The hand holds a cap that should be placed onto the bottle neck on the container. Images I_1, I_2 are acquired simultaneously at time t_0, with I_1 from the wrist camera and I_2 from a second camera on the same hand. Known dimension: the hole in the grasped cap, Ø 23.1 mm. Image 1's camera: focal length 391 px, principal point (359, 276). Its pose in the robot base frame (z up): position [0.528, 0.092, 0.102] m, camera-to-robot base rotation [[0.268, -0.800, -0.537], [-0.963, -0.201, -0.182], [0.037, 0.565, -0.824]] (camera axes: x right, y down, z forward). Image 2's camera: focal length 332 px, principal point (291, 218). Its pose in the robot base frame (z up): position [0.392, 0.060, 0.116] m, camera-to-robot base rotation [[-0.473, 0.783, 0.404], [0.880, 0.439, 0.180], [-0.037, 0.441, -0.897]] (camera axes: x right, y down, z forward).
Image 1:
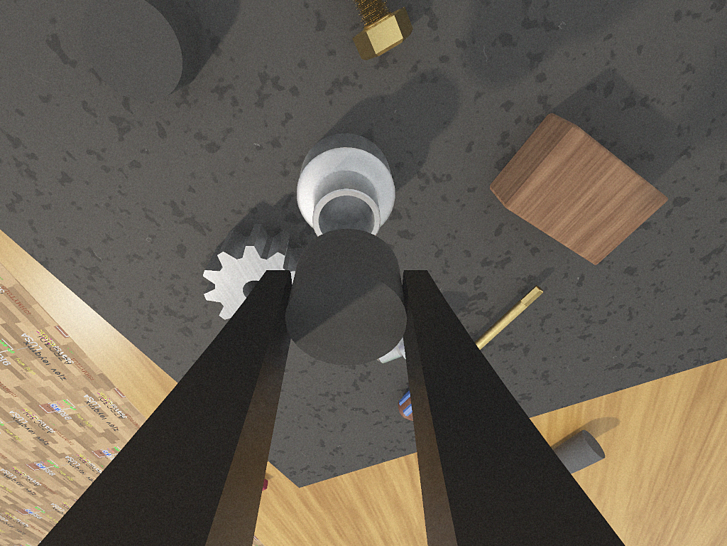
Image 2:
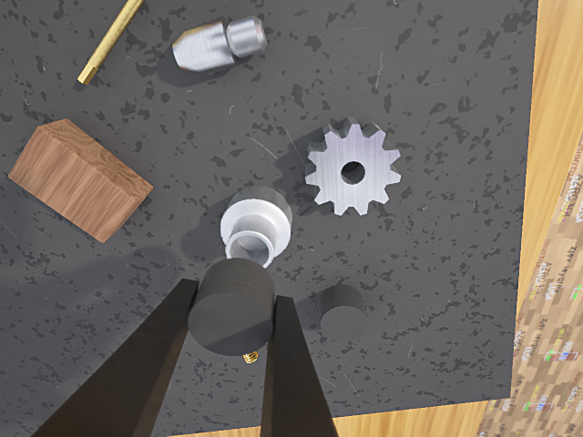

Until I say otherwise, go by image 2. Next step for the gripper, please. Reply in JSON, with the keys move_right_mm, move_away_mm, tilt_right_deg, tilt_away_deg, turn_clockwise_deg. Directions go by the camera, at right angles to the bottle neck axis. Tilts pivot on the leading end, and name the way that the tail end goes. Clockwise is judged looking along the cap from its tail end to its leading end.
{"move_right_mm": 0.2, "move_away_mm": 1.7, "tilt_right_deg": -2, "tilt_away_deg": 0, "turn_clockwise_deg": 0}
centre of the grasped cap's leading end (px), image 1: (348, 273)
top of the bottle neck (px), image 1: (346, 221)
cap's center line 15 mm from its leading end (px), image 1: (346, 309)
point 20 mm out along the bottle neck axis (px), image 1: (347, 254)
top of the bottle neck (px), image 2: (249, 252)
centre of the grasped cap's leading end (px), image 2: (239, 287)
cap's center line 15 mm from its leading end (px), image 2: (232, 316)
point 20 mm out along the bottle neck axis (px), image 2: (241, 279)
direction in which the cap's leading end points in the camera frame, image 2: [0.00, -0.45, 0.89]
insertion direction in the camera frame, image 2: [0.04, -0.44, 0.90]
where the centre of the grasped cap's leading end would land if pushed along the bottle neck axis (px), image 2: (249, 249)
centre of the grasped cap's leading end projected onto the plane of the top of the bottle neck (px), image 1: (347, 226)
